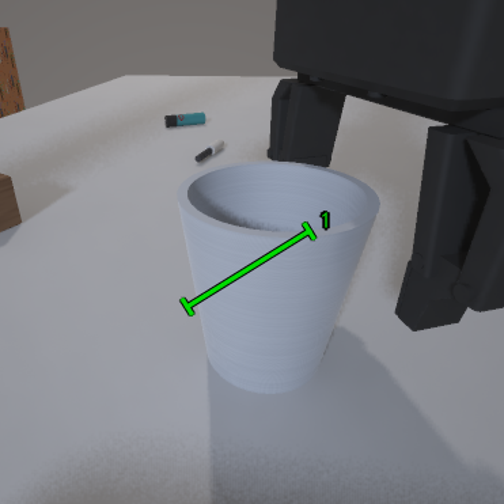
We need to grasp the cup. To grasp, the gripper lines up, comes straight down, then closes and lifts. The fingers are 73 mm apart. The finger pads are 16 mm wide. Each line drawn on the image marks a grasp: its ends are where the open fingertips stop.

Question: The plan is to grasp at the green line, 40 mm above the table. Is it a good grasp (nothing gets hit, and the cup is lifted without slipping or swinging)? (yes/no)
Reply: yes
